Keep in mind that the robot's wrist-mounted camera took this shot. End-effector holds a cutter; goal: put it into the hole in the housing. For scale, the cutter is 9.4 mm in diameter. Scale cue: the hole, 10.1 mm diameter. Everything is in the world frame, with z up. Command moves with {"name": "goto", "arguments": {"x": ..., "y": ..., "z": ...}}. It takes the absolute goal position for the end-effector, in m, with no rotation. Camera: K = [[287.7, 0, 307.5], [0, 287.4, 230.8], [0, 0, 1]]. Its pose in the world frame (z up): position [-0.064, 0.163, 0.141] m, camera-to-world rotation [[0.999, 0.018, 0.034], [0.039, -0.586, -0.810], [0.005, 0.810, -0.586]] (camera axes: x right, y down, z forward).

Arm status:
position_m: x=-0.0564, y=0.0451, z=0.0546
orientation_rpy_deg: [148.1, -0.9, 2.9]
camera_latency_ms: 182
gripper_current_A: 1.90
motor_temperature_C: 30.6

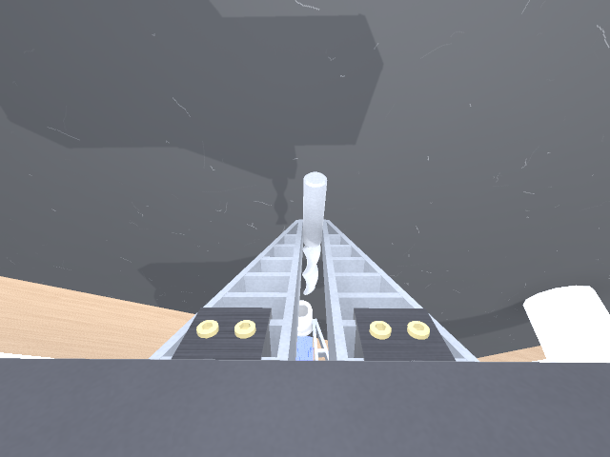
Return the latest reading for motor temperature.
30.6 C

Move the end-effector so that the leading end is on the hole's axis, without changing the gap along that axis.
{"name": "goto", "arguments": {"x": -0.0623, "y": 0.0448, "z": 0.0540}}
